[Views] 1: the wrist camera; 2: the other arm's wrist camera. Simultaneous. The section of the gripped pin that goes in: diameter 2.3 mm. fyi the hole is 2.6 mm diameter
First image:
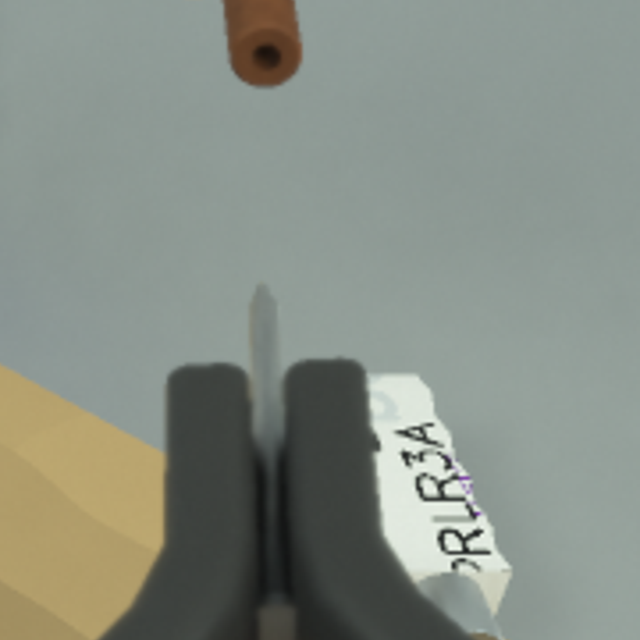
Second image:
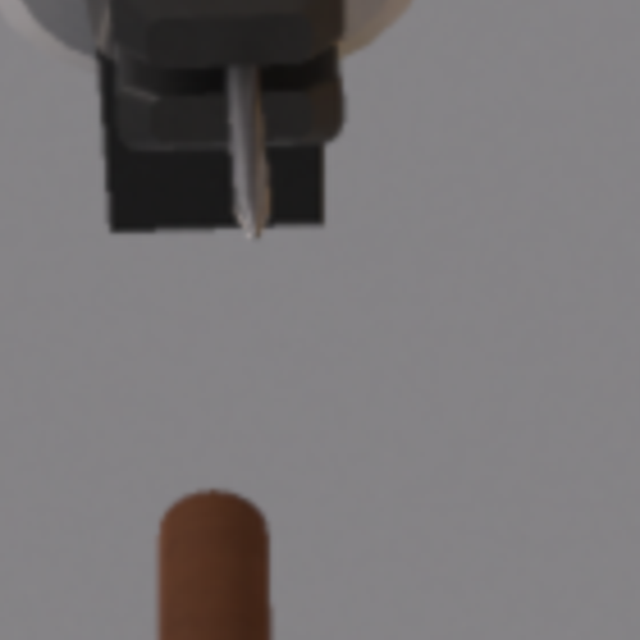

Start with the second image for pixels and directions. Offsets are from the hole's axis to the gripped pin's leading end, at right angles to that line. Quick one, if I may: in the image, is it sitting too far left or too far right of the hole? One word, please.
right

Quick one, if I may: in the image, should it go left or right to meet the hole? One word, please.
left

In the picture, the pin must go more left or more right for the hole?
More left

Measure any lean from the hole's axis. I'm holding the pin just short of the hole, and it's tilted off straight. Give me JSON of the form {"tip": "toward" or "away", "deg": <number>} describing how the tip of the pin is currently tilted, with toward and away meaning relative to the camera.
{"tip": "away", "deg": 2.5}

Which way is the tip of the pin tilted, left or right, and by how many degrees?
Right, 1.8 degrees

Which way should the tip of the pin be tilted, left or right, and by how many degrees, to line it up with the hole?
Left, 1.8 degrees

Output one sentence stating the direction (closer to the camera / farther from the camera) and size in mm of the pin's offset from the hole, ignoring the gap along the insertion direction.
The pin is 2.5 mm closer to the camera.
